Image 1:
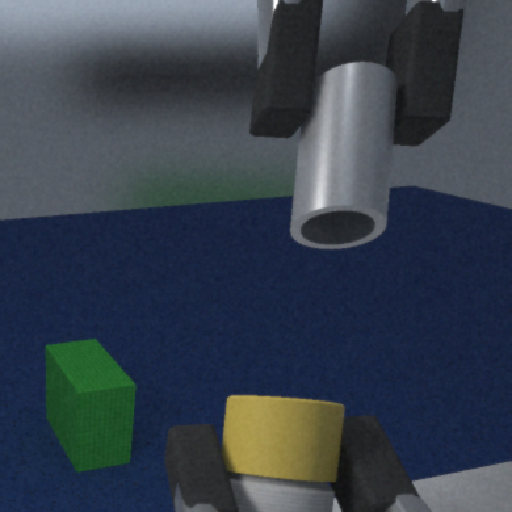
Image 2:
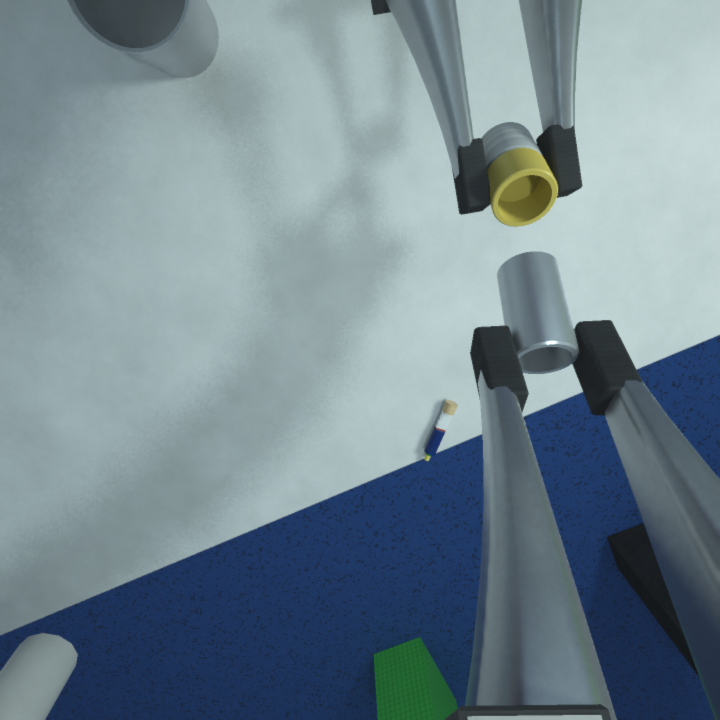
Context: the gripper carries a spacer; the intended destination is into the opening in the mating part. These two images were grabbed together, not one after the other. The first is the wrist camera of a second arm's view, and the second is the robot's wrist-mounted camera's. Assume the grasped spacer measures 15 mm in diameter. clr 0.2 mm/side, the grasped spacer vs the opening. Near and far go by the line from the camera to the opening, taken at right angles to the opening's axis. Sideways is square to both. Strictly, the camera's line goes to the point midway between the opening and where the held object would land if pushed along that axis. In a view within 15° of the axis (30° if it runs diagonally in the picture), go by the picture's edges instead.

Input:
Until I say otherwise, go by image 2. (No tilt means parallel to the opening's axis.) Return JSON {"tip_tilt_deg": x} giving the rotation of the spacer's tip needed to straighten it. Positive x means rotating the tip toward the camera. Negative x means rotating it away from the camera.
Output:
{"tip_tilt_deg": -8}

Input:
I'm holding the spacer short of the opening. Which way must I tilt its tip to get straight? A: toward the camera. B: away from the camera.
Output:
B

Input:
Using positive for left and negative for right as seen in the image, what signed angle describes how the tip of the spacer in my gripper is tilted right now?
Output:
-7°

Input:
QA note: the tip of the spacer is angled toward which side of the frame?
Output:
Right

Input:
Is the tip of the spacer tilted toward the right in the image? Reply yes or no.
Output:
yes

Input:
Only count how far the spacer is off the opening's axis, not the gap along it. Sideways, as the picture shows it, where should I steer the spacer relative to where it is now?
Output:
Further right

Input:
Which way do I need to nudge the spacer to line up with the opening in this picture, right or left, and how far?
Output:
Right, 6.2 mm
